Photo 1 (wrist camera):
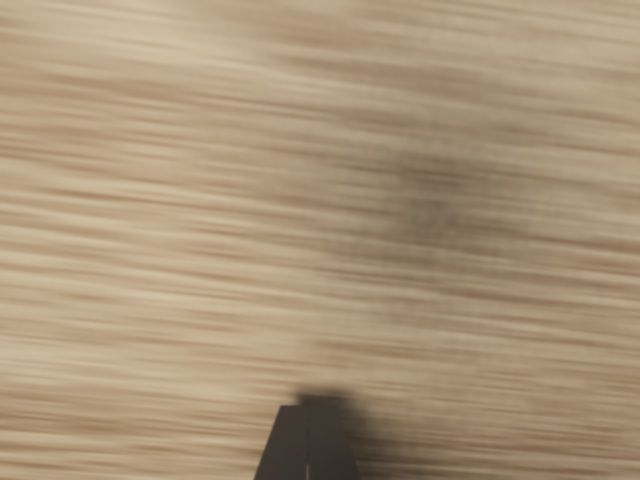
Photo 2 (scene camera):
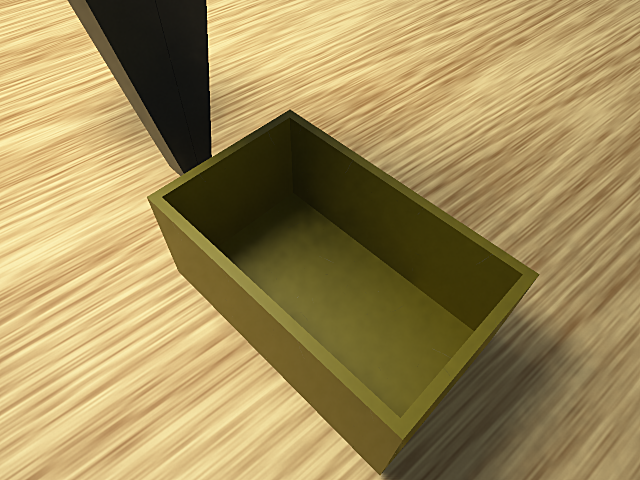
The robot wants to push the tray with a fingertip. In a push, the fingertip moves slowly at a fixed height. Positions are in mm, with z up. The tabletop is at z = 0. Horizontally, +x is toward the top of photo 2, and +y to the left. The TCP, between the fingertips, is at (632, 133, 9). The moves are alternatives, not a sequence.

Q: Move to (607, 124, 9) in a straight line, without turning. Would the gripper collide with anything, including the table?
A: No.

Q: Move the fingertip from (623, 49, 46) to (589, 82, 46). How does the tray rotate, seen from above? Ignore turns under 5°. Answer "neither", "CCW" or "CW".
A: CCW

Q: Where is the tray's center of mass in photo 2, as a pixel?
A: (329, 279)

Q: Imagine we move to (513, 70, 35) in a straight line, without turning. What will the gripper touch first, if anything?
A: The tray

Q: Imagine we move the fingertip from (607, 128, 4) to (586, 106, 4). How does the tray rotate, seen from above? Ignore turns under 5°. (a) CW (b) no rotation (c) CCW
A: b

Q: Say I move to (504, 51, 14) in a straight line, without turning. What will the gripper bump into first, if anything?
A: The tray
